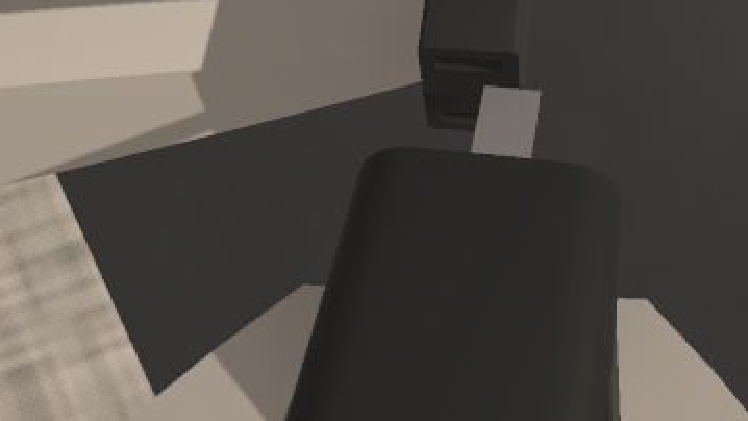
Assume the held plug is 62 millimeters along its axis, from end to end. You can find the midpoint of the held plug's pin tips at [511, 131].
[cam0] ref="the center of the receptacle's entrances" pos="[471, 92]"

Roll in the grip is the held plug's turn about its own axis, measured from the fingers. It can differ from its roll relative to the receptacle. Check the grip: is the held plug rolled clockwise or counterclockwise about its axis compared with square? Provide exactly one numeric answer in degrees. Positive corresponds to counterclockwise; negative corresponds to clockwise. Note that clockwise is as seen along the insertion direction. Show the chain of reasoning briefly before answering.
Across its tip, its midline runs from [484, 128] to [538, 134]
Square in the fingers, that would run from [484, 129] to [538, 133]
So it's rolled about 1° clockwise
Answer: -1

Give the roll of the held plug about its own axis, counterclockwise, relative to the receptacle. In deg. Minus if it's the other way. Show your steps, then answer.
Across its tip, its midline runs from [484, 128] to [538, 134]
Matched to the receptacle, that would run from [484, 128] to [538, 134]
So it's rolled about 0°
Answer: 0

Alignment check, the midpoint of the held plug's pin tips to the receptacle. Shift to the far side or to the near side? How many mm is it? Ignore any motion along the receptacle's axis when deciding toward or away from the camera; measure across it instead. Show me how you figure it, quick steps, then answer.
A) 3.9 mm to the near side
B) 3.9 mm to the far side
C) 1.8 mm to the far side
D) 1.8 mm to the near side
Tip at [511, 131], receptacle at [471, 92]
Gap along the axis ≈ 3.5 mm
Pushed straight in, it lands at [514, 104]
Its miss has a component of 7.3 px to the far side
Scale that way ≈ 4.14 px/mm
Offset = 7.3 / 4.14 = 1.8 mm
Answer: D

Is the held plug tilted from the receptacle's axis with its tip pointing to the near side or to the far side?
far side

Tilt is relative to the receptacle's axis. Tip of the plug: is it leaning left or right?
Right.

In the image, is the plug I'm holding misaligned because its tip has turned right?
Yes
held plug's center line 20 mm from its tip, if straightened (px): [496, 301]
